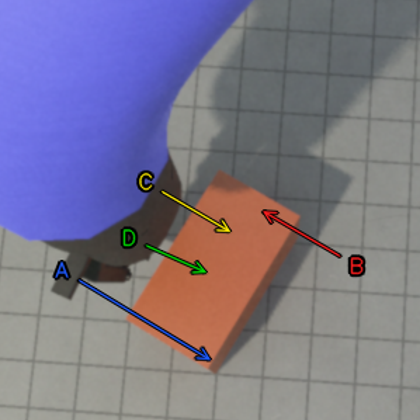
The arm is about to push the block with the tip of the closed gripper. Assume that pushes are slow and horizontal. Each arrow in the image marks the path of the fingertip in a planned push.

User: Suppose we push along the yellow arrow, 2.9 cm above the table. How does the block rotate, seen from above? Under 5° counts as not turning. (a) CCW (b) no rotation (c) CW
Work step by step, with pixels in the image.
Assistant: The push goes from [162, 191] to [229, 231].
In the image, it goes mostly right.
The center of mass is at [217, 275].
The push's line passes above the center of mass.
Pushing right, above the center of mass, turns it clockwise.
Answer: c
